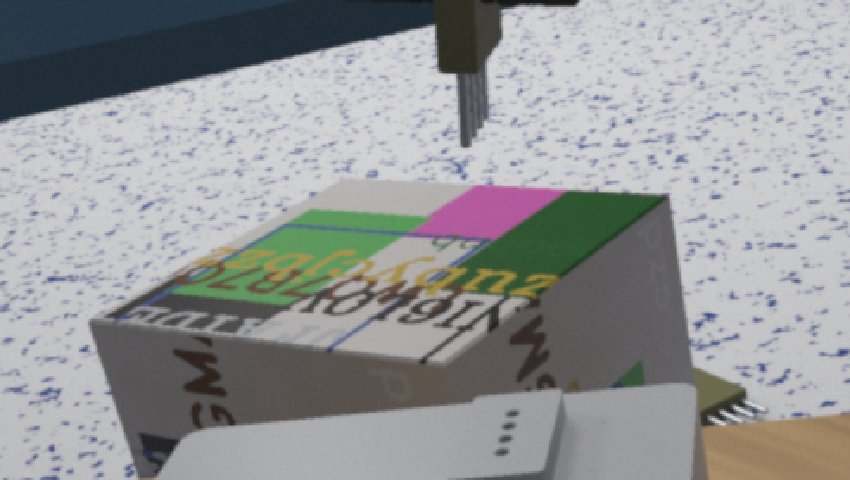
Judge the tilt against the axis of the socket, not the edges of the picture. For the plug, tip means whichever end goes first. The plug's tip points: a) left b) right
a
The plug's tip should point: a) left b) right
b
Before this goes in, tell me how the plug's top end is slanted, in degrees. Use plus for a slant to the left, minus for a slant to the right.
-7.7°
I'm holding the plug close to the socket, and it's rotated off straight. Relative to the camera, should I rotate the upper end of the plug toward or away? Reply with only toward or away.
away
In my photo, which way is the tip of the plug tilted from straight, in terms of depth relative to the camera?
Away from the camera
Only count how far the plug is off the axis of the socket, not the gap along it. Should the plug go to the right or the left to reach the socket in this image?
The left
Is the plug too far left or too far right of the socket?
right
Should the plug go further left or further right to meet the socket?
left
